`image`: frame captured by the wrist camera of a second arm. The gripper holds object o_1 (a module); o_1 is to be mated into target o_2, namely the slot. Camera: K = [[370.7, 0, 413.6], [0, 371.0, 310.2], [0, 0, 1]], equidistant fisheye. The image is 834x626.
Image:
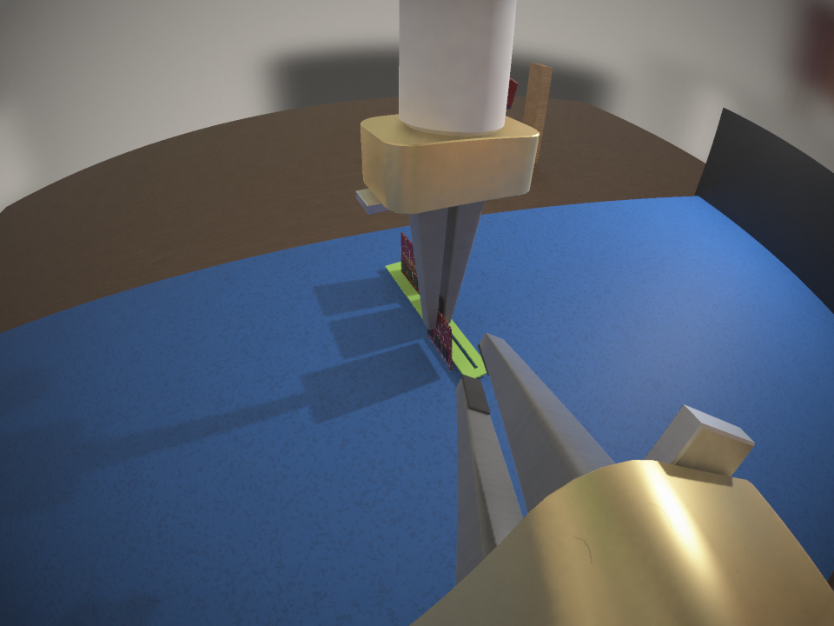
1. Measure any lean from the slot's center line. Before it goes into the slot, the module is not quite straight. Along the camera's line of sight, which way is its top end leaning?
Toward the camera

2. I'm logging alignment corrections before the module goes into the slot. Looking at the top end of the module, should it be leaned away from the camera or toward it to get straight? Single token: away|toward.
away

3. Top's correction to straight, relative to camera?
4° away from the camera.

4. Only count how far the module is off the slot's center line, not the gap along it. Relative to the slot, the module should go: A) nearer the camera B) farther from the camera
B

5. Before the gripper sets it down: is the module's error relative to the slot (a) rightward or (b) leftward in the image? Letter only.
b

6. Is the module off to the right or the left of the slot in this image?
The left

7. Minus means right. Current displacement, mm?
20 mm

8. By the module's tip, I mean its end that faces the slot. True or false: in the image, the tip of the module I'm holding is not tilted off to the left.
True
